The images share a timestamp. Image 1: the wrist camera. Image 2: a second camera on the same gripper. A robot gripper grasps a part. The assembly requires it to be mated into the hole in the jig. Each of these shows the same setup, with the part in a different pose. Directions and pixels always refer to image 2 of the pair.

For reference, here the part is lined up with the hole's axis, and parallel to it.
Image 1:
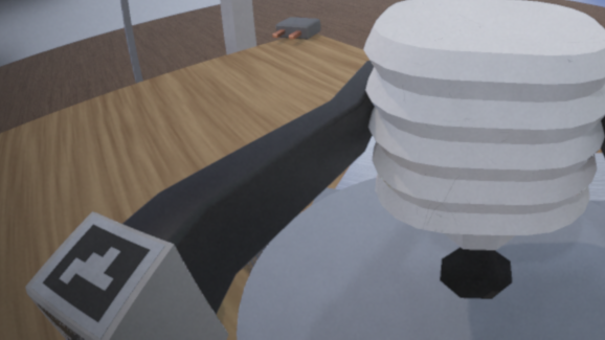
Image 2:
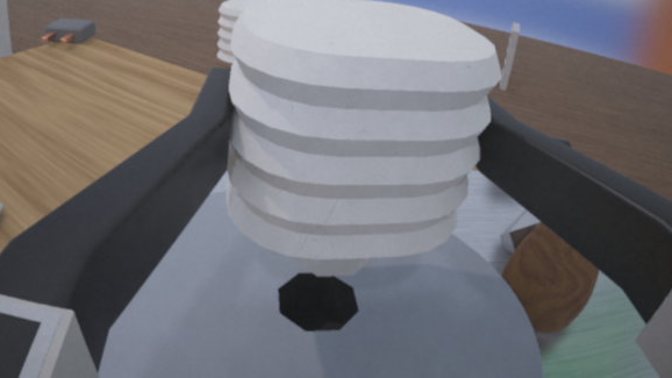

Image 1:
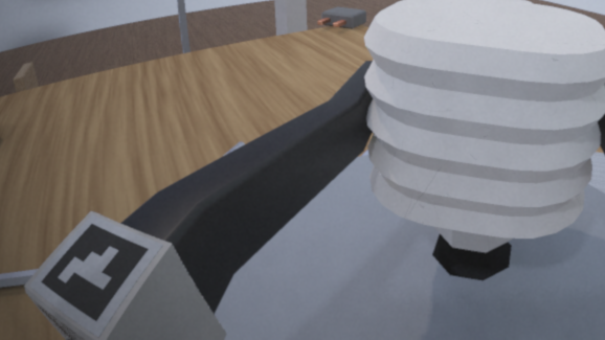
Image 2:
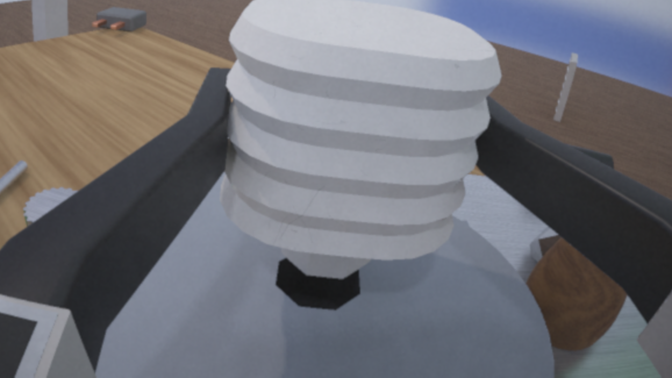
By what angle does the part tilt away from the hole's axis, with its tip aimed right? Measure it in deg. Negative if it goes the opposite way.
-0.3
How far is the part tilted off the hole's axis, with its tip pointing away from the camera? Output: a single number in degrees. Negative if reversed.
0.0

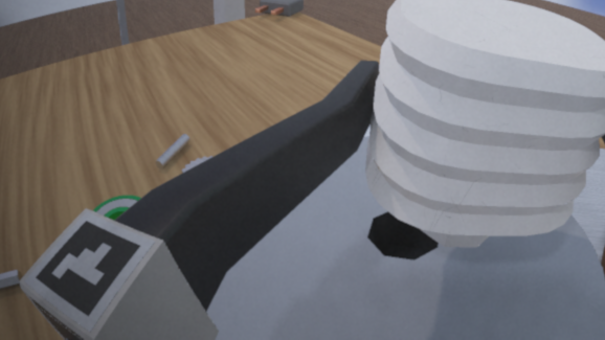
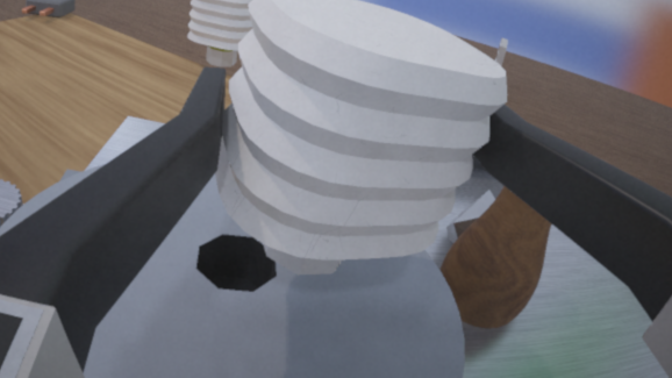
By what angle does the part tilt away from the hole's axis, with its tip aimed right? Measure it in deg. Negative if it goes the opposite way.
-6.5
